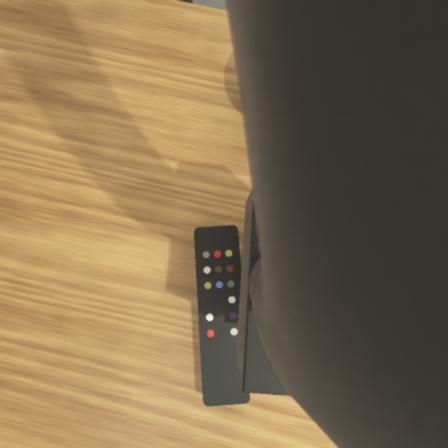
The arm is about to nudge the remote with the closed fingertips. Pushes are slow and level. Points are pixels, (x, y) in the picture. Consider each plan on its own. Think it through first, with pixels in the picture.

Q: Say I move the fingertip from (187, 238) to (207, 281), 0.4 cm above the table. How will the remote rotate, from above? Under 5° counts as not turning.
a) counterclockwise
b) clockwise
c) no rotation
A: Center of mass: (221, 310)
The line of the push goes through the center of mass.
The fingertip meets that side 67° from head-on, so it slides along it, and the force ends up left of the center of mass.
That turns it clockwise.
Answer: b

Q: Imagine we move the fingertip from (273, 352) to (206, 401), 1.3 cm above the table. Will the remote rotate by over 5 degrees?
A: Center of mass: (221, 310)
Looking along the push, its line passes 6.5 cm left of the center of mass.
Pushing on the left turns it clockwise.
Answer: Yes.
